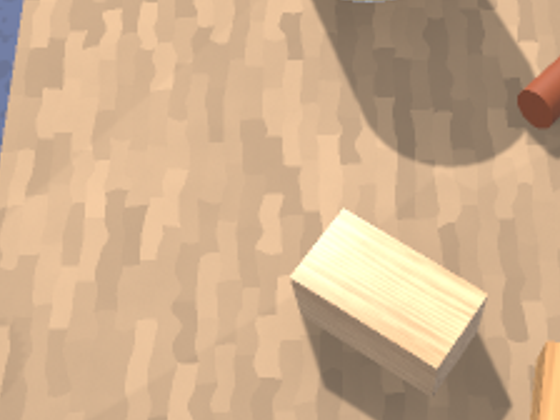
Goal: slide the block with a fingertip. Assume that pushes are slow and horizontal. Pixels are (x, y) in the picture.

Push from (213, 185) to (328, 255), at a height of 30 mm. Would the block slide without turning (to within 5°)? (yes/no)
yes
